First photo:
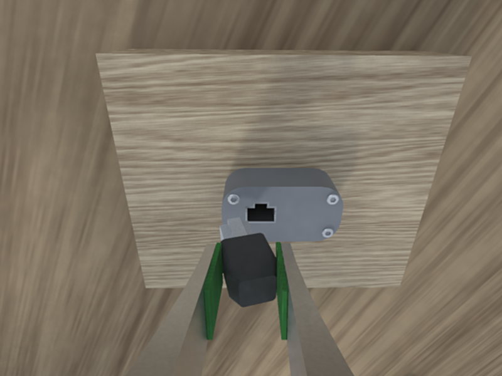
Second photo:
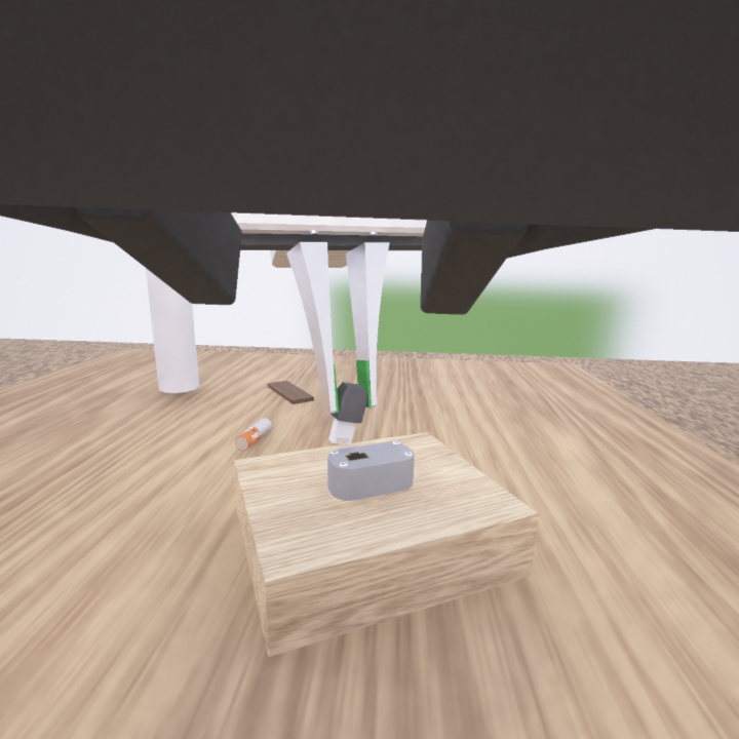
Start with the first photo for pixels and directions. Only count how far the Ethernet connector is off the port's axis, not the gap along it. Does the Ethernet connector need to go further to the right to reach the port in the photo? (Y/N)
Y
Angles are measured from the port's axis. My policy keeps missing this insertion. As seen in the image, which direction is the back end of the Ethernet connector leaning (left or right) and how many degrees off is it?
Right, 15 degrees
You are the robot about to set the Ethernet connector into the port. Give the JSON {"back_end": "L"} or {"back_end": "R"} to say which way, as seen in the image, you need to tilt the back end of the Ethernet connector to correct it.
{"back_end": "L"}
